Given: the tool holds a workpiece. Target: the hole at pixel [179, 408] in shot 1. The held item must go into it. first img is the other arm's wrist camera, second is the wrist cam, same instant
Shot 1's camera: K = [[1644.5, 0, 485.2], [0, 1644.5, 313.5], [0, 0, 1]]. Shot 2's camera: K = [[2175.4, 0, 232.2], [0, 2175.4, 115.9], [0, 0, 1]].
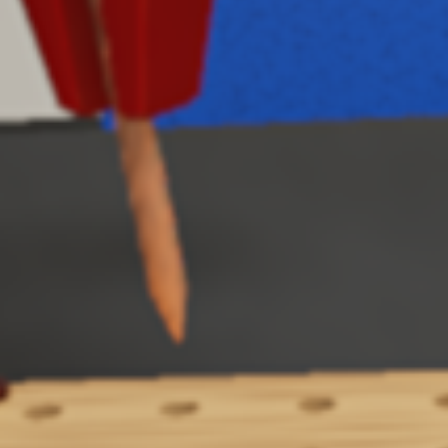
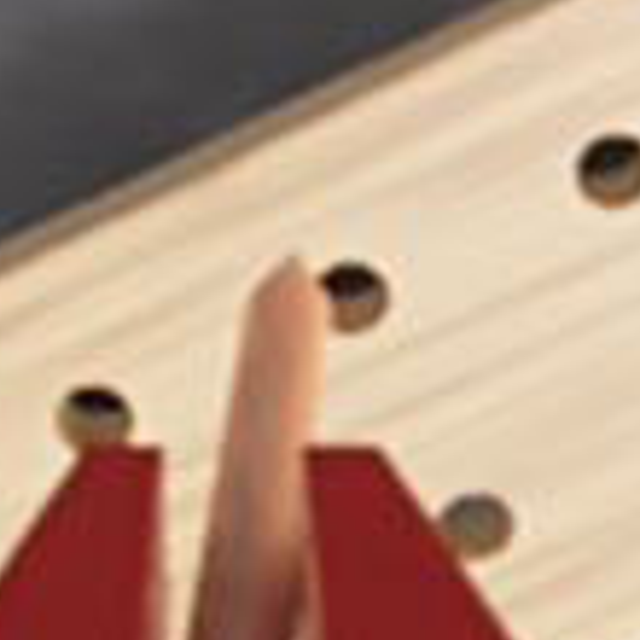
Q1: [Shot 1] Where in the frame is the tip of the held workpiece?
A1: [178, 339]
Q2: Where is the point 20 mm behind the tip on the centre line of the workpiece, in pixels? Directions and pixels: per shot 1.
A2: [151, 204]
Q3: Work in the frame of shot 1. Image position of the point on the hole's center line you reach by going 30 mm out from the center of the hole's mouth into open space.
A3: [163, 198]
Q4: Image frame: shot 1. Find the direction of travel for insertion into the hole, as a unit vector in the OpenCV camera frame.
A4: [0.01, 0.95, 0.32]
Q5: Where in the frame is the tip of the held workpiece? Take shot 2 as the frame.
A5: [294, 255]
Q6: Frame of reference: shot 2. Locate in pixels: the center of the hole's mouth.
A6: [349, 298]
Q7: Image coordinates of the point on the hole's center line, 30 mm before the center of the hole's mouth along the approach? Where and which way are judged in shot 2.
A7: [379, 530]
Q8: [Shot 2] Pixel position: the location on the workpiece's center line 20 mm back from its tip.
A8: [269, 427]
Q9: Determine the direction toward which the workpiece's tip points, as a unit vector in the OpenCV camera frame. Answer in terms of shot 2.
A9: [0.09, -0.39, 0.92]
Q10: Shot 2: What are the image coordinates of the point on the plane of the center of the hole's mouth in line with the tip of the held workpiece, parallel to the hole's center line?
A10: [291, 209]
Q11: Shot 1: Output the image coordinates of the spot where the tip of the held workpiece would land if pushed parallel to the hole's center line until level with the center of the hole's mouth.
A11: [182, 389]
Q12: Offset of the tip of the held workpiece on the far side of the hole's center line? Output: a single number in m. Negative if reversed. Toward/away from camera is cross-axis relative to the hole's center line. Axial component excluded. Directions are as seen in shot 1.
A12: +0.0073
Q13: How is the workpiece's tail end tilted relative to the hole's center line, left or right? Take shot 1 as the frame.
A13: Left
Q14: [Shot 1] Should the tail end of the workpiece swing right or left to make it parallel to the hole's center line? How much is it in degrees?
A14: Right, 7°
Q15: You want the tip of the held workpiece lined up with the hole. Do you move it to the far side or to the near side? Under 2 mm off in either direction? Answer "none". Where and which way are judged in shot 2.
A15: Far side
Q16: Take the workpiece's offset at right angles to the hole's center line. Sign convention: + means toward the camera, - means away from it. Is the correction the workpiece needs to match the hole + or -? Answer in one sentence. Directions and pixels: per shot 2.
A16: The correction is -.
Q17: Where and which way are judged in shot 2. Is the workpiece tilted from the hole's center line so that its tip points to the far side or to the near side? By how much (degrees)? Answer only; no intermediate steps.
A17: Near side, 4°
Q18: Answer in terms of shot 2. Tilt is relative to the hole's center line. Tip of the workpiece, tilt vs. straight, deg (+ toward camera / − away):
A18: 4°
